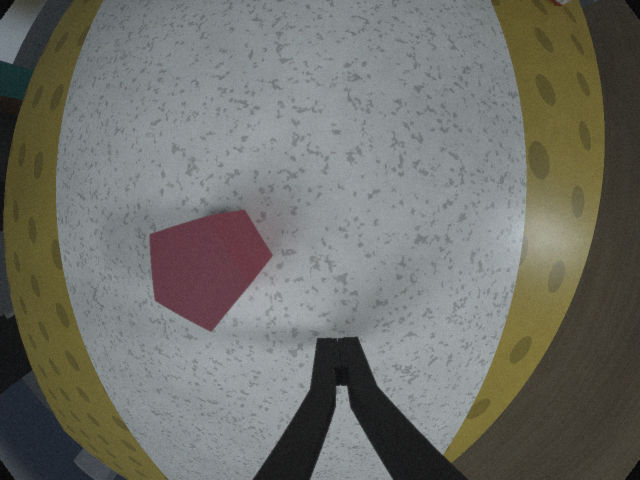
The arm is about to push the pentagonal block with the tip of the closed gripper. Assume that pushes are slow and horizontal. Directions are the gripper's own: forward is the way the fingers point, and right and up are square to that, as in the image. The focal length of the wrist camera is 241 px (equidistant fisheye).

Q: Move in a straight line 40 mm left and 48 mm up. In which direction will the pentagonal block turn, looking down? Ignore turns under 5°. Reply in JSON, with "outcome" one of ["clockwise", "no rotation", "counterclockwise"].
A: {"outcome": "counterclockwise"}
